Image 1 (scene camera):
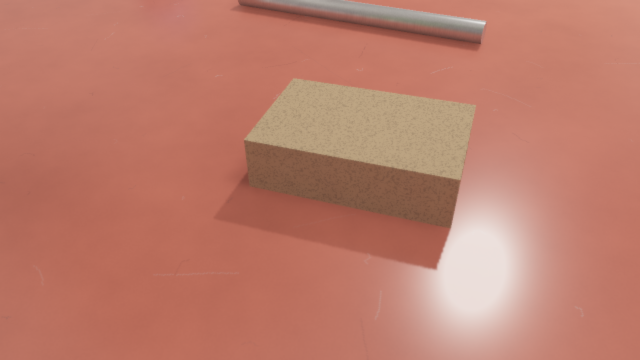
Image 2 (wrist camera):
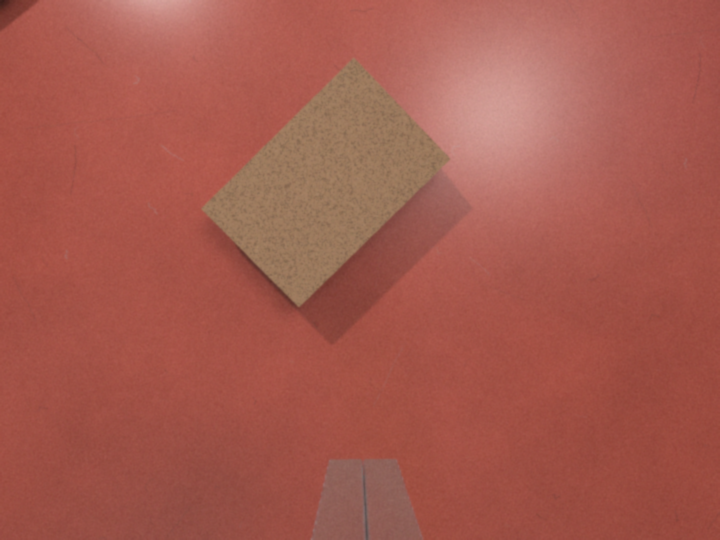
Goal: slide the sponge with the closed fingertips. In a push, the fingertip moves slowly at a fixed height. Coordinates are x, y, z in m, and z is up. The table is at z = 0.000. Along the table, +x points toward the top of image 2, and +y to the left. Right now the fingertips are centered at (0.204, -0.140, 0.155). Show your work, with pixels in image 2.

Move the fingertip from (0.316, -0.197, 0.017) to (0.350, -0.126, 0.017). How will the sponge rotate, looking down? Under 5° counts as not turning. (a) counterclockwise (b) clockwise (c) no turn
Center of mass: (327, 186)
Path: (471, 142) to (330, 73)
Looking along the push, its line passes 0.051 m right of the center of mass.
Pushing on the right turns it counterclockwise.
Answer: a
